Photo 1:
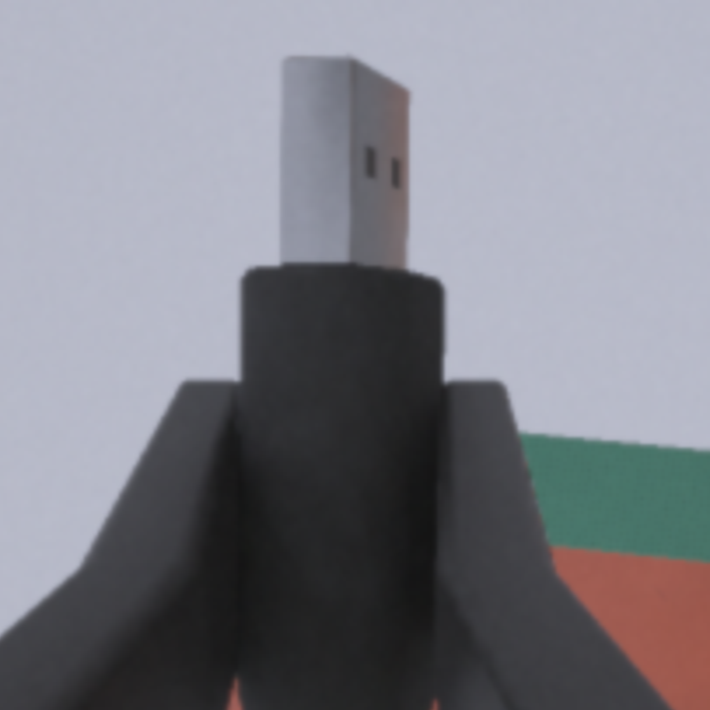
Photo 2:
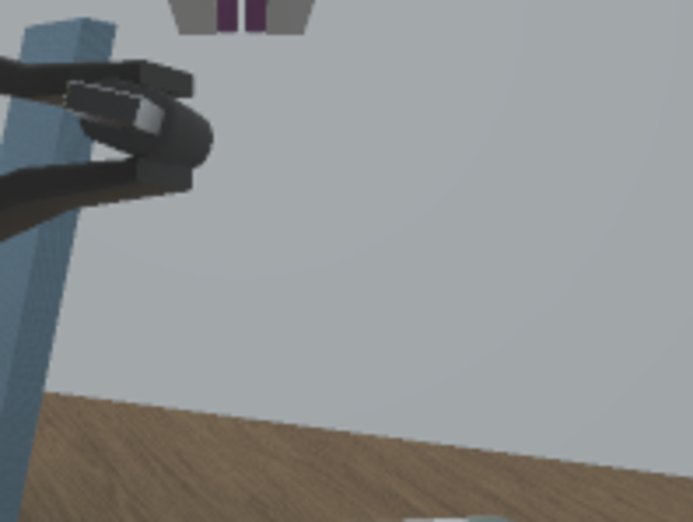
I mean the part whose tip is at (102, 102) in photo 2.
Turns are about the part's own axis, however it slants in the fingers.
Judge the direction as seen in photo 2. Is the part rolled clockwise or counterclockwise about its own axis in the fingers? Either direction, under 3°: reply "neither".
clockwise
